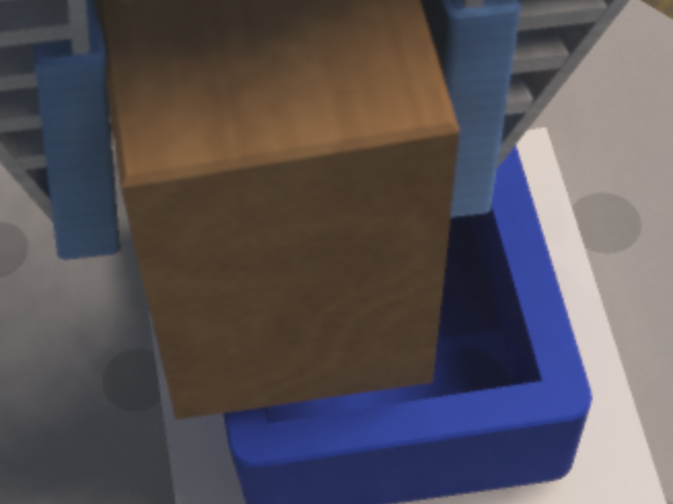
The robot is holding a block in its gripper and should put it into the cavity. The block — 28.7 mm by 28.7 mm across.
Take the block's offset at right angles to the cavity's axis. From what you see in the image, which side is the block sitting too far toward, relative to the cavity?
The left

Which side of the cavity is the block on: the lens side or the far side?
the lens side

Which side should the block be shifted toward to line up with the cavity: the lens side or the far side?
the far side

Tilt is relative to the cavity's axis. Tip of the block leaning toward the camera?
Yes

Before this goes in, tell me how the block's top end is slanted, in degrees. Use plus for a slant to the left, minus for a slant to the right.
-2°

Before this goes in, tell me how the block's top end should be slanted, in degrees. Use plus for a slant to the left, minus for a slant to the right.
+2°
